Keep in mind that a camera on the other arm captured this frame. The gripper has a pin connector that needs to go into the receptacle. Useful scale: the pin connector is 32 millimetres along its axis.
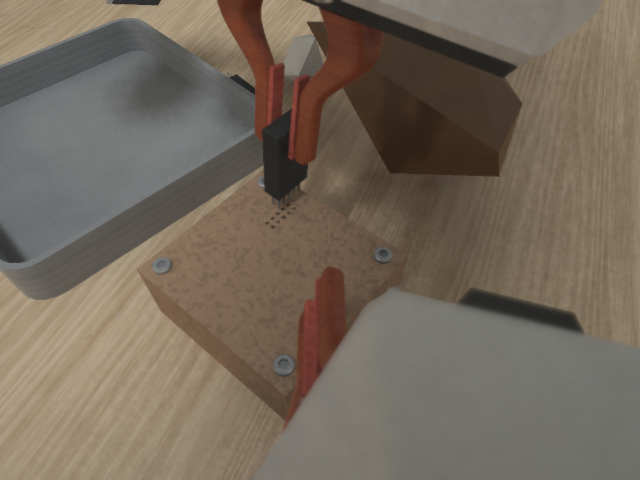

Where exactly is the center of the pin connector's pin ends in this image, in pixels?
[285, 196]
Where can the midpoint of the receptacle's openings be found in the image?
[280, 215]
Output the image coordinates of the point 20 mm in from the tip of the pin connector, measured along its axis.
[286, 153]
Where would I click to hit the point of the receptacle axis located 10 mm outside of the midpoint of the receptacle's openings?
[278, 194]
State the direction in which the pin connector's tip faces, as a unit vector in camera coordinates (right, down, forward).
[-0.07, 0.57, 0.82]
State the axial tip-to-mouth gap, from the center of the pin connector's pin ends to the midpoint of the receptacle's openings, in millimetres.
2
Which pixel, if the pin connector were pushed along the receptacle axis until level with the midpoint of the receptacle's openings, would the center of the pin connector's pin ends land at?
[286, 201]
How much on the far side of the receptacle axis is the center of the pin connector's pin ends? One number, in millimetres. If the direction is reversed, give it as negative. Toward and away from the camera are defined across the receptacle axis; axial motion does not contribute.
+6
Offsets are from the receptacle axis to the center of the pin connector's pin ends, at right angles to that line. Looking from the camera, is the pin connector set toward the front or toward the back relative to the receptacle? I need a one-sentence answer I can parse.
It is set toward the back.
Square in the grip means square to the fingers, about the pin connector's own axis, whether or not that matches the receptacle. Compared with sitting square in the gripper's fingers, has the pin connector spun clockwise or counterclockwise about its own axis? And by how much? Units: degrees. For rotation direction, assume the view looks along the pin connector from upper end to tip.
0 degrees
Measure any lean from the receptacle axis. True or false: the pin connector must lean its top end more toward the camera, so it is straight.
False
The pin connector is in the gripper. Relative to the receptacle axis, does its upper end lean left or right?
Right
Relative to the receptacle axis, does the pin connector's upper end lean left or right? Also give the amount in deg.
4 degrees right
